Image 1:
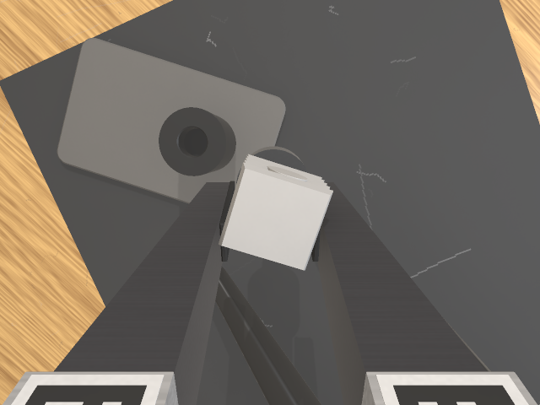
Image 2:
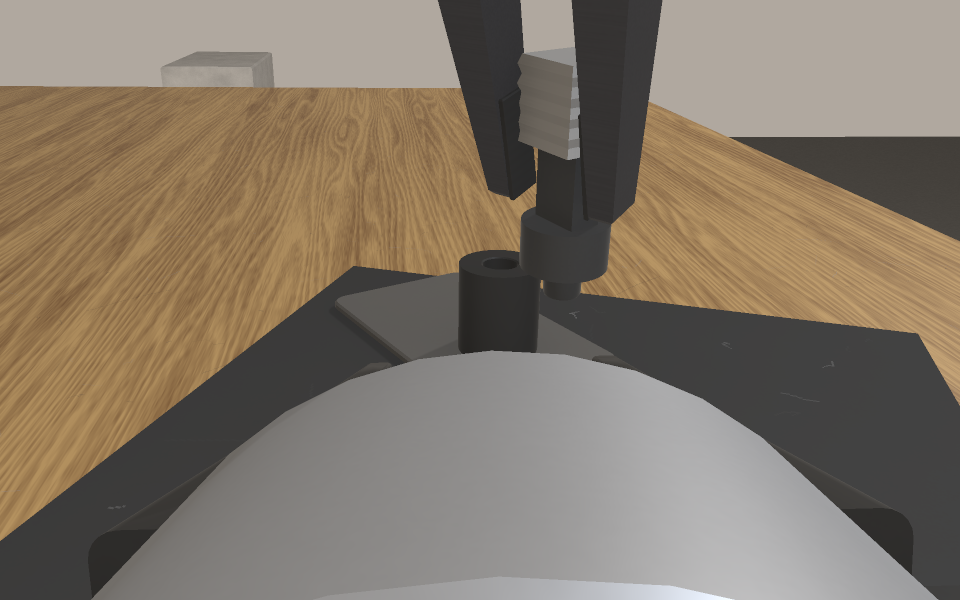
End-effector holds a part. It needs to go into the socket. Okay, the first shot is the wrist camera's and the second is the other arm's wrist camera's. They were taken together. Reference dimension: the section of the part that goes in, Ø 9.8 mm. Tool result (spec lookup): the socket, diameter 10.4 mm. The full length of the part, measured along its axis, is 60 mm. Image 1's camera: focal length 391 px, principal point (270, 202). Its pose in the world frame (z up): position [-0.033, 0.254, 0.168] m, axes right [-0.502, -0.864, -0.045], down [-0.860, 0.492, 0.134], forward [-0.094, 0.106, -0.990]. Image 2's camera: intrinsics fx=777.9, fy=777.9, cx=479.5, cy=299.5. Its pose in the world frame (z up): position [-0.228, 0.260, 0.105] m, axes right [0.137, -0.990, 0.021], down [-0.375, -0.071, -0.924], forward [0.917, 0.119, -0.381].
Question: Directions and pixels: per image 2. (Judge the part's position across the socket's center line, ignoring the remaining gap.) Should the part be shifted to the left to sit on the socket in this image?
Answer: Yes
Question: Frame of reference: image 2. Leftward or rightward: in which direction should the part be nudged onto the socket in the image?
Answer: Leftward
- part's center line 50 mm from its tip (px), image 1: (274, 209)
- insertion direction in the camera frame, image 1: [0.04, -0.13, 0.99]
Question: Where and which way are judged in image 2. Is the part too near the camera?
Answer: Yes
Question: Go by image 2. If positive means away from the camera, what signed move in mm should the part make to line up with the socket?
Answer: +26.1 mm
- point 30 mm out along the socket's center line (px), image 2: (503, 161)
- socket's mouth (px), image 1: (192, 142)
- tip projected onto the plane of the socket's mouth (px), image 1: (273, 176)
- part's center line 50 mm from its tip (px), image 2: (573, 99)
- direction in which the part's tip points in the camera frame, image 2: [-0.01, 0.89, 0.46]
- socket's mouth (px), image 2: (500, 263)
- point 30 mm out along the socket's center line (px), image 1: (166, 140)
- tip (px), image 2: (561, 292)
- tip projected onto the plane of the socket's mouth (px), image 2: (561, 299)
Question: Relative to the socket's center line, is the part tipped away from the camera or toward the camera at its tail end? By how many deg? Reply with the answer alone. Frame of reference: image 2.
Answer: toward, 5.3 degrees
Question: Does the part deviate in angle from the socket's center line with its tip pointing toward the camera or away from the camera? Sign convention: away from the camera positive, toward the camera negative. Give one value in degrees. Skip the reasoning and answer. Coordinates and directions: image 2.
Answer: 5.3
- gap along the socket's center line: 2.1 mm
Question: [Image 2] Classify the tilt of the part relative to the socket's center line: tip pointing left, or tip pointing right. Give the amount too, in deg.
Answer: right, 0.4 degrees
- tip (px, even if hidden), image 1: (272, 176)
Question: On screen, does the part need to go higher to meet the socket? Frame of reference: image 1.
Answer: Yes
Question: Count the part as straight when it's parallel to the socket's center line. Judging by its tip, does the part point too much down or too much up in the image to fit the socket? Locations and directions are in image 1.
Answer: up
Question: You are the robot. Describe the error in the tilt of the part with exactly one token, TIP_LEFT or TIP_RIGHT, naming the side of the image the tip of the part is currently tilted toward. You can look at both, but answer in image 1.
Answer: TIP_LEFT
